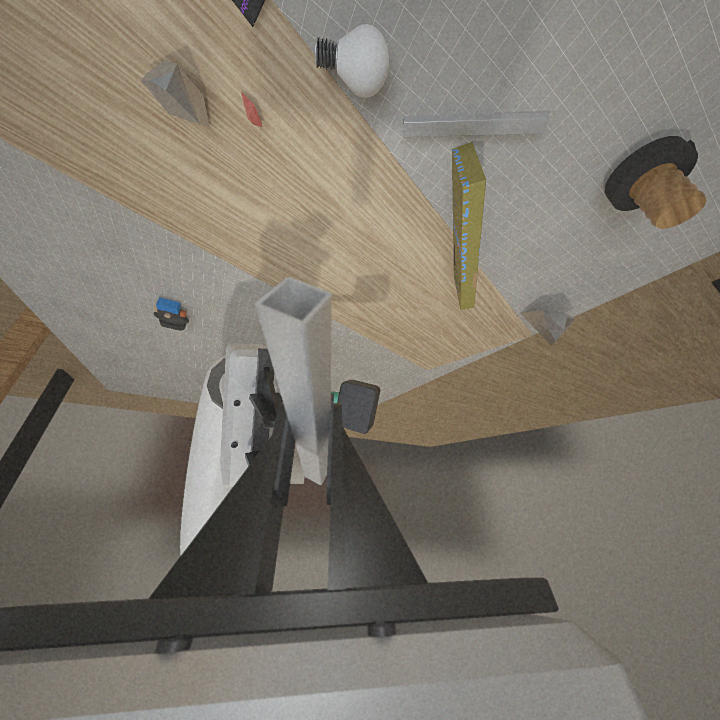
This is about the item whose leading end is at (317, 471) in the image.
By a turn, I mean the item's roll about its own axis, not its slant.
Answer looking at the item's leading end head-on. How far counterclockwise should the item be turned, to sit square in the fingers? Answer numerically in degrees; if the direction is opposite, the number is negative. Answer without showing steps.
-27
